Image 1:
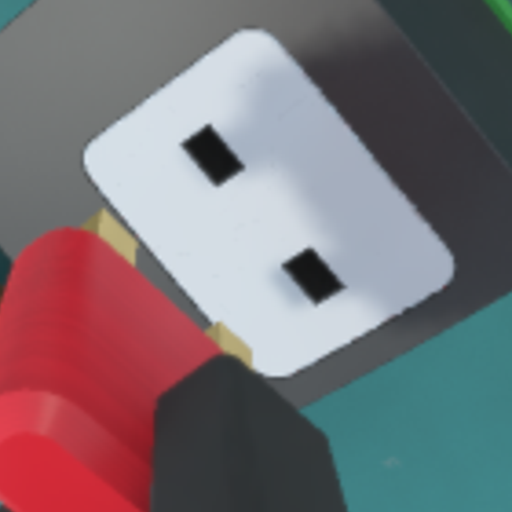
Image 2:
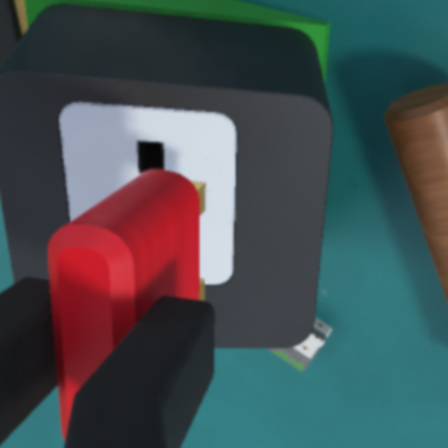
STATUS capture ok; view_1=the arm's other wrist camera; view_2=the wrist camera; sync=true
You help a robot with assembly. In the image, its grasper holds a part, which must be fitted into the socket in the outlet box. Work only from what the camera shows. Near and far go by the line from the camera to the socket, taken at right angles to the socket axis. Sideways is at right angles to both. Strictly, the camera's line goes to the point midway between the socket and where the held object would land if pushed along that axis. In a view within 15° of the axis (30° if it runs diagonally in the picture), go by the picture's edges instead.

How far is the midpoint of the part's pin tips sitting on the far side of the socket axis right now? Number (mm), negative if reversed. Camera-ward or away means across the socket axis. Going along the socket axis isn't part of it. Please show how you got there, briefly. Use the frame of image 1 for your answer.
Image 1: tip at (167, 288), socket at (263, 217)
Image 2: tip at (196, 243), socket at (153, 202)
Let g be the gap along the axis, d the offset away from image 1's camera, and s the offset to the right in image 1
s ≈ -5.5 mm
In image 1 it looks 14.4 mm out along the axis: 0.51 g + 0.86 d + 0.03 s = 14.4
In image 2 it looks 6.7 mm out along the axis: 0.49 g - 0.46 d - 0.74 s = 6.7
Solving: g = 13.7 mm, d = 8.8 mm
Answer: 8.8
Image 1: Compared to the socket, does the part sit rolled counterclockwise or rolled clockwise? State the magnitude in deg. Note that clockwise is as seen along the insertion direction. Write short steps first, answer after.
Across its tip, its midline runs from (91, 215) to (240, 355)
Matched to the socket, that would run from (93, 214) to (238, 357)
So it's rolled about 1° counterclockwise
Answer: Counterclockwise, 1°
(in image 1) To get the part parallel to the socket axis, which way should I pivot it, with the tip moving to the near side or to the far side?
Near side
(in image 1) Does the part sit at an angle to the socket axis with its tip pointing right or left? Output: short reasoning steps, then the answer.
Tip at (167, 288)
20 mm back along its center line: (163, 371)
If it were straight, that would be at (109, 371)
The difference has a component of 45.1 px right
At about 8.75 px/mm, that's 45.1 / 8.75 = 5.2 mm
Its tail end leans asin(5.2 / 20) = 15° that way, so its tip points left
Answer: Left
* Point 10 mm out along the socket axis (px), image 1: (243, 251)
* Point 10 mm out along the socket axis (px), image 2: (148, 224)
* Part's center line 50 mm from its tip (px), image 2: (97, 350)
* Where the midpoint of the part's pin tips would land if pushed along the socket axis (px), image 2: (199, 212)
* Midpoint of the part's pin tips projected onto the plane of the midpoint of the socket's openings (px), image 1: (200, 241)
